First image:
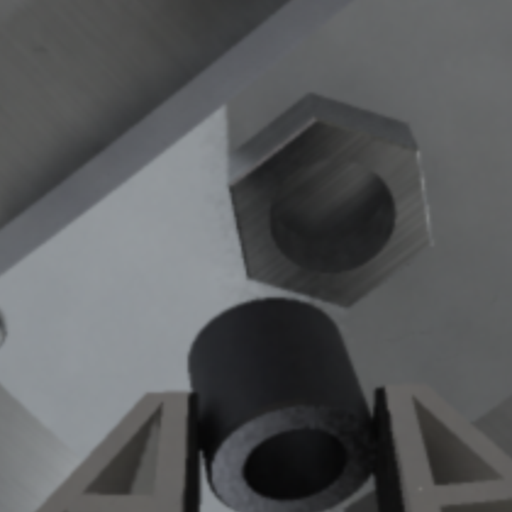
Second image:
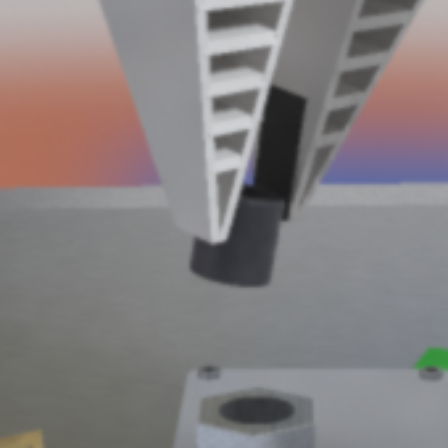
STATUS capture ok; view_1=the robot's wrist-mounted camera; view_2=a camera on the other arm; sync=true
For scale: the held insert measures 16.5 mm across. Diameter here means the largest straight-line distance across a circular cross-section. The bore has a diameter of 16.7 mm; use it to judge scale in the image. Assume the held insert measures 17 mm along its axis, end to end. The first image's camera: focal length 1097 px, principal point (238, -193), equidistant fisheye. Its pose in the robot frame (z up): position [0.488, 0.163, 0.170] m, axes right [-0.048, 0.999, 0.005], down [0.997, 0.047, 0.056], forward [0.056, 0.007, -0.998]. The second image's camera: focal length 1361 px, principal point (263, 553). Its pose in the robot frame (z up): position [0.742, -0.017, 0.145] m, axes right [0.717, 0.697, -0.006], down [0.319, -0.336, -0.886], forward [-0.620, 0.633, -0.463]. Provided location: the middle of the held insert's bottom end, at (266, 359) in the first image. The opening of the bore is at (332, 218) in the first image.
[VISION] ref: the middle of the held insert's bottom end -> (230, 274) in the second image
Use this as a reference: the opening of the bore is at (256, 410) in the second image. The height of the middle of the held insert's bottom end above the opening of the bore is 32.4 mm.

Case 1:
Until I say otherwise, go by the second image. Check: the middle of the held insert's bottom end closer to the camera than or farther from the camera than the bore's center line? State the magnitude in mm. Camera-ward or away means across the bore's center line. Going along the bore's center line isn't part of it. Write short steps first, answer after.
The second image: leading end at (230, 274), bore at (256, 410)
The first image: leading end at (266, 359), bore at (332, 218)
Let g be the gap along the axis, d the offset away from the second image's camera, and s the offset to the right in the second image
s ≈ -5.2 mm
In the second image it looks 27.0 mm out along the axis: 0.93 g + 0.37 d = 27.0
In the first image it looks -9.8 mm across the axis (right is positive): 0.86 d + 0.51 s = -9.8
Solving: g = 32.3 mm, d = -8.3 mm
Answer: 8.3 mm closer
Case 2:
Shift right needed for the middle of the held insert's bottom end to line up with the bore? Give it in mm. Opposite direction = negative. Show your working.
Leading end at (230, 274), bore at (256, 410)
Gap along the axis ≈ 32.4 mm
Pushed straight in, it lands at (232, 424)
Its miss has a component of 24.3 px left
Scale that way ≈ 4.68 px/mm
Offset = 24.3 / 4.68 = 5.2 mm
Answer: +5.2
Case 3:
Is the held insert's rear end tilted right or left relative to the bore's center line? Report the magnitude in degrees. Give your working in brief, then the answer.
Leading end at (230, 274)
10 mm back along its center line: (238, 224)
If it were straight, that would be at (229, 224)
The difference has a component of 9.3 px right
At about 5.09 px/mm, that's 9.3 / 5.09 = 1.8 mm
Its rear end leans asin(1.8 / 10) = 10° that way, so its leading end points left
Answer: 10° right
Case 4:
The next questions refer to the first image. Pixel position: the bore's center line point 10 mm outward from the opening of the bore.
(339, 251)
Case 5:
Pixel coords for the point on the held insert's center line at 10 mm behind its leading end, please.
(282, 420)
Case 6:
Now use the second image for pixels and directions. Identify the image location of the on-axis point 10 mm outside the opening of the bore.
(256, 366)
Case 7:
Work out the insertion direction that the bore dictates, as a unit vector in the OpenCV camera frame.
[0.01, 0.89, 0.46]
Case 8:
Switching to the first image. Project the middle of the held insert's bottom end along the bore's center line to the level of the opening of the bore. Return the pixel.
(259, 231)
